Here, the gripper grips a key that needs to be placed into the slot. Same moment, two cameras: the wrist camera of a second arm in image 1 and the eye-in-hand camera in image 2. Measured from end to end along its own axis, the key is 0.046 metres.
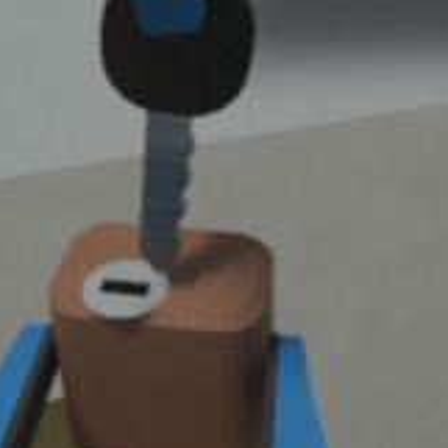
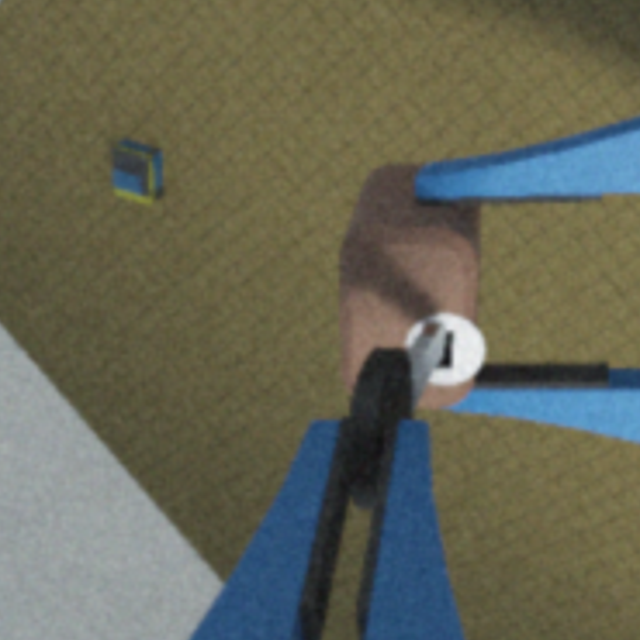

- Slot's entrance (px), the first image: [125, 288]
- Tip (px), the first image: [163, 267]
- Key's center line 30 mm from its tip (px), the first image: [175, 81]
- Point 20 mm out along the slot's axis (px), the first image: [114, 180]
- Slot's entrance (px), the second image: [444, 349]
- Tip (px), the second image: [437, 328]
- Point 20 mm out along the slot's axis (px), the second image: [438, 411]
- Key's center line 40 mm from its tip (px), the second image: [374, 441]
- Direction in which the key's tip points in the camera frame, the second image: [0.18, -0.25, 0.95]
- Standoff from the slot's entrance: 4 mm
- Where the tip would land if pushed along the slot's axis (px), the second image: [438, 317]
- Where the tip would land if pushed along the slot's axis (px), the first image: [164, 286]

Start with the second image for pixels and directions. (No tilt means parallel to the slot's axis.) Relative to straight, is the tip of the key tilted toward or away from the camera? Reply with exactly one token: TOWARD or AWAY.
AWAY

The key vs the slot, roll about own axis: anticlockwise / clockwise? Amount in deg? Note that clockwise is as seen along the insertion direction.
Anticlockwise, 2°

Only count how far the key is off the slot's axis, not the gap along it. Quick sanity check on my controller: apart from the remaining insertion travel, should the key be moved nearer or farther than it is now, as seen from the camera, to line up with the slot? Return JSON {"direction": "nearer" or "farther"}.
{"direction": "farther"}

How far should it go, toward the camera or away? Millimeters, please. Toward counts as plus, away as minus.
-6 mm

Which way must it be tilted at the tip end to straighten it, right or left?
left
